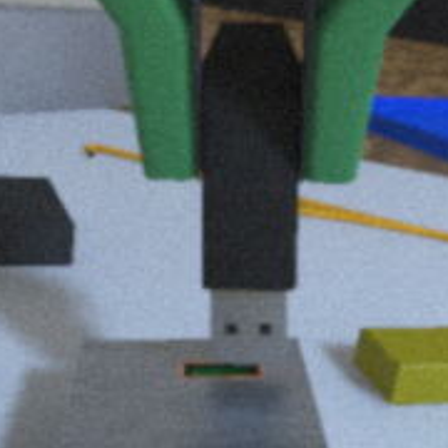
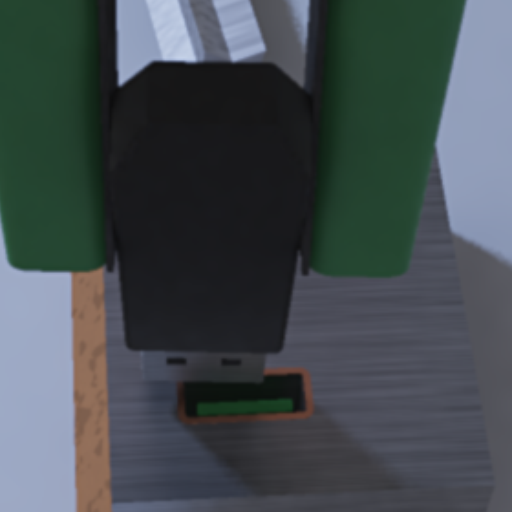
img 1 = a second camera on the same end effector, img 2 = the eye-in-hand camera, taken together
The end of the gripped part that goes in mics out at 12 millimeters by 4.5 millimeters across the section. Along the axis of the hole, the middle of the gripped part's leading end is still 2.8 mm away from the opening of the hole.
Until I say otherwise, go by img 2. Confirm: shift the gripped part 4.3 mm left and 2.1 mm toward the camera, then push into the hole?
No. That move goes the wrong way. Swing the gripped part's tail end 12° away from the camera, pivoting on its leading end. Turn it 4° counterclockwise, as seen from its tail end. Shift the gripped part 4.3 mm right and 2.1 mm toward the camera. Then guide it straight in.
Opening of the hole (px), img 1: (221, 369)
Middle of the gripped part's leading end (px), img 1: (248, 360)
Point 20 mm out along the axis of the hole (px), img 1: (222, 254)
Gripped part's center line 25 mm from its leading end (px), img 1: (249, 203)
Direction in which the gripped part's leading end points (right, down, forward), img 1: [-0.01, 0.99, 0.16]
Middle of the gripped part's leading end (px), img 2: (203, 361)
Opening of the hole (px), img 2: (244, 395)
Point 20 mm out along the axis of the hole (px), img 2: (251, 277)
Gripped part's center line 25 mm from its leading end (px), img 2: (206, 255)
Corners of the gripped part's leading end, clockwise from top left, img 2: (144, 339), (263, 341), (263, 383), (142, 381)
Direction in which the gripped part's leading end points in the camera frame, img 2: [0.00, 0.31, 0.95]
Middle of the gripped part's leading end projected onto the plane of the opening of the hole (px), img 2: (203, 376)
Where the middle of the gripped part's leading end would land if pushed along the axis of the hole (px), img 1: (247, 376)

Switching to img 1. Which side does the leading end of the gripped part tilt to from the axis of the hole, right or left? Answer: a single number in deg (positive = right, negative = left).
0

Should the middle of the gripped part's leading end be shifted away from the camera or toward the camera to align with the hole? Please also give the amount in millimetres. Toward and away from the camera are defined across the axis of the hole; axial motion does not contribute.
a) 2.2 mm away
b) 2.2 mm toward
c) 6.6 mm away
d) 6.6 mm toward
a
